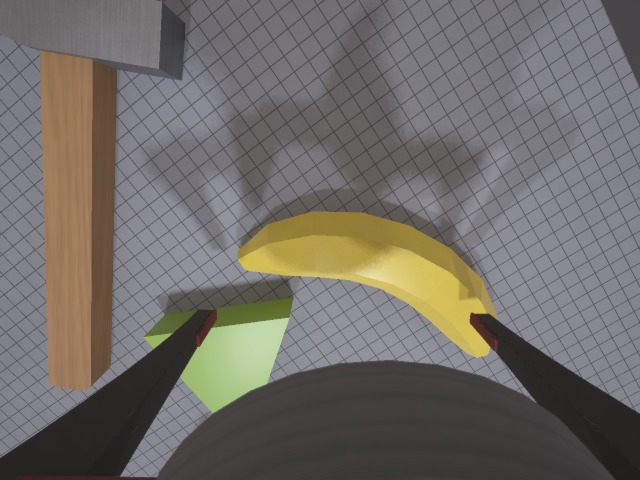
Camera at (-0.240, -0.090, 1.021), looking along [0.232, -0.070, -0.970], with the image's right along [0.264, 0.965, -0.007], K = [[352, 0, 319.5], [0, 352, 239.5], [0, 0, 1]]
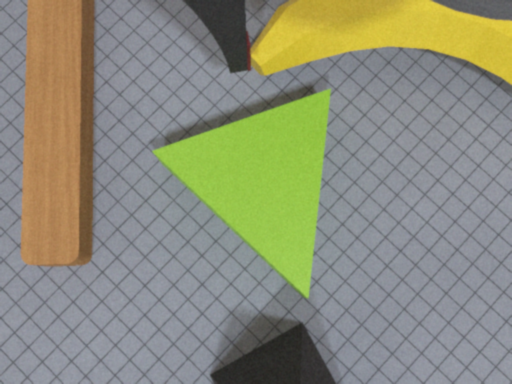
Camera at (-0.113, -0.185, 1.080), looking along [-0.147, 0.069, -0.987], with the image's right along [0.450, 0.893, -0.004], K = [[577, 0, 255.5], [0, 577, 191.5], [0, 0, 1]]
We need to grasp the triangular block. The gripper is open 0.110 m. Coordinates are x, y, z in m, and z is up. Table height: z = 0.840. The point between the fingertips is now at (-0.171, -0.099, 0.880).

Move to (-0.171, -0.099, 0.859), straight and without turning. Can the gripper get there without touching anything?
No.

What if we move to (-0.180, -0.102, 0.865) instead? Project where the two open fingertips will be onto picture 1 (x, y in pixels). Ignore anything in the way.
(215, 283) and (447, 287)

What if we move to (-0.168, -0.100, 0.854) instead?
(233, 296) and (448, 299)

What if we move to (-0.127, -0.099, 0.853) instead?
(258, 363) and (462, 366)

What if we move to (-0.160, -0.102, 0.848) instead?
(237, 306) and (443, 309)
